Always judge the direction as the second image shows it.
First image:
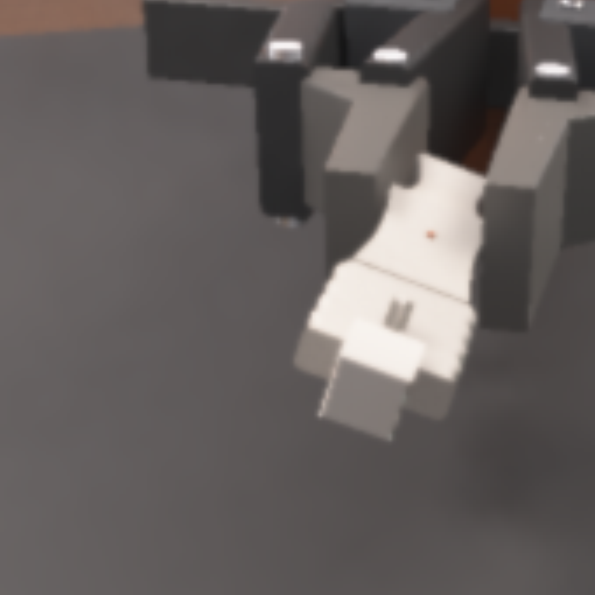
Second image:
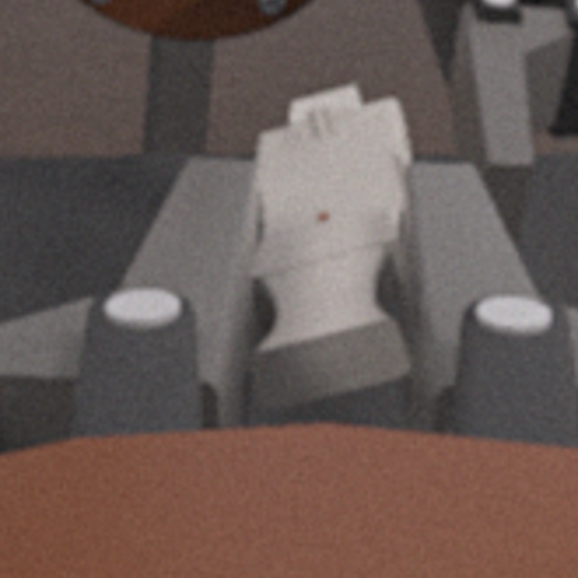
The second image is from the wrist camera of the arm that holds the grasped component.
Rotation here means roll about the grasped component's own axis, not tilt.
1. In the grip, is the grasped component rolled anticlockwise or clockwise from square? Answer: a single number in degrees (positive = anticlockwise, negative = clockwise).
17.1
